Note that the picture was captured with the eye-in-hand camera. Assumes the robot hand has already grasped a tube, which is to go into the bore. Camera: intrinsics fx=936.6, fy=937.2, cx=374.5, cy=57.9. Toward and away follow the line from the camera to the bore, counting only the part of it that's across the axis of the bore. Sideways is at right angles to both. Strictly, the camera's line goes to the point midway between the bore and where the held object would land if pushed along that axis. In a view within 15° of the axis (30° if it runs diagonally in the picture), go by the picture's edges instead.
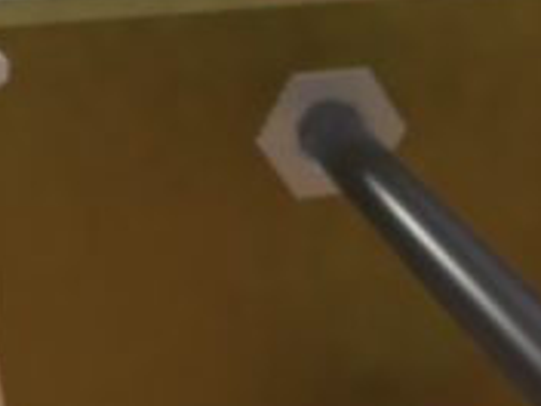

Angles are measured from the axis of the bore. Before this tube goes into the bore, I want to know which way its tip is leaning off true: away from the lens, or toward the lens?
Toward the lens
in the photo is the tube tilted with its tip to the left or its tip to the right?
left
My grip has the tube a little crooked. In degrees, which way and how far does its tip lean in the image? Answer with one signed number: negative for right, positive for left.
10°
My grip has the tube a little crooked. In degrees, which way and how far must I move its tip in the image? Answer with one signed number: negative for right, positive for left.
-10°
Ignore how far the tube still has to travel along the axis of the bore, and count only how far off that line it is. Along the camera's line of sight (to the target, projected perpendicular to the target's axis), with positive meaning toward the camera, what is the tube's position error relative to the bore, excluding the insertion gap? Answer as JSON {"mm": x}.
{"mm": -1.5}
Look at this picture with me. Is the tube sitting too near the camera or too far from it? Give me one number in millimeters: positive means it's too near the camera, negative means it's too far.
-1.5 mm
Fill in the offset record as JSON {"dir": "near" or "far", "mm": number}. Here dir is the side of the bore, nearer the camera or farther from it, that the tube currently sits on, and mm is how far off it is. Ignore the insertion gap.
{"dir": "far", "mm": 1.5}
